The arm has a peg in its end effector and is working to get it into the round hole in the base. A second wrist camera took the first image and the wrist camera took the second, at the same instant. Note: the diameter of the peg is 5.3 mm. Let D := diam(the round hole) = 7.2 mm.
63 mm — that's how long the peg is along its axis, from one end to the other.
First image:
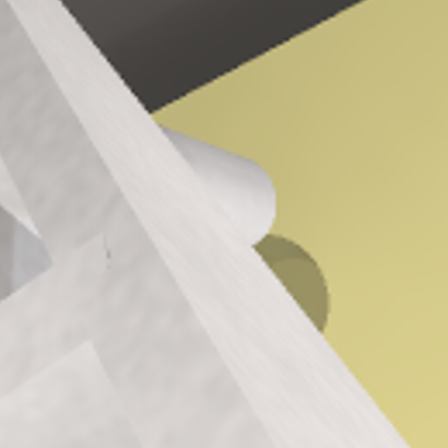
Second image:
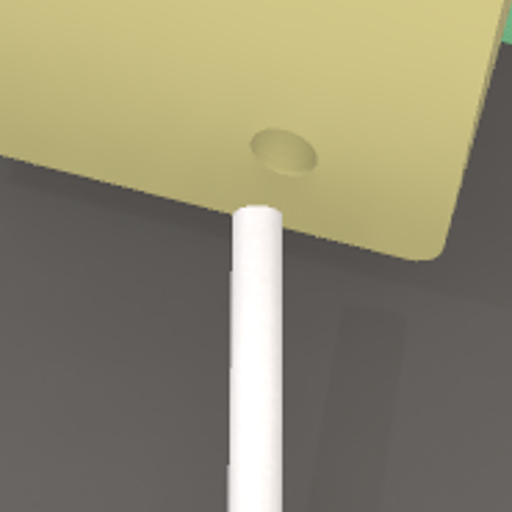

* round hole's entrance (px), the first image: (271, 296)
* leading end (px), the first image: (237, 201)
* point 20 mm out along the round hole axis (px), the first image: (221, 264)
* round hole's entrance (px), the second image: (284, 152)
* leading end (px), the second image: (257, 217)
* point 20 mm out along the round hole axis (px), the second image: (229, 310)
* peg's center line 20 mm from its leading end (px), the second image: (256, 397)
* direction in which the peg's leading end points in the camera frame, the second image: [0.00, -0.96, 0.27]
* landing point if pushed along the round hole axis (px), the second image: (271, 178)
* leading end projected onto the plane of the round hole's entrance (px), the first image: (249, 212)

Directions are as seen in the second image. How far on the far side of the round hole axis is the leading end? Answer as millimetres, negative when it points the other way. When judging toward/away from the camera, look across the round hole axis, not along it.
5.0

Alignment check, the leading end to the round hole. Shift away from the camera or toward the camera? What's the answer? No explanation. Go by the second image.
toward

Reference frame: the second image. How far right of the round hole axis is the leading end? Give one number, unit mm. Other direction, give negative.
-0.4

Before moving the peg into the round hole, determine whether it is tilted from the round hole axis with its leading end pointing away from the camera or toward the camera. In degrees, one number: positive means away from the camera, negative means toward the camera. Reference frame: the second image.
-7

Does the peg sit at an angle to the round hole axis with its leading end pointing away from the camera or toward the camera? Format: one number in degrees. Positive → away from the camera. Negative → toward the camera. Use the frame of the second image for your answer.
-7

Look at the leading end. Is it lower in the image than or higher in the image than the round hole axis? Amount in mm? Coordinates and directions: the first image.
4.9 mm higher

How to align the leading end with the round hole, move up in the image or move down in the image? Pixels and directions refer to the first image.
down
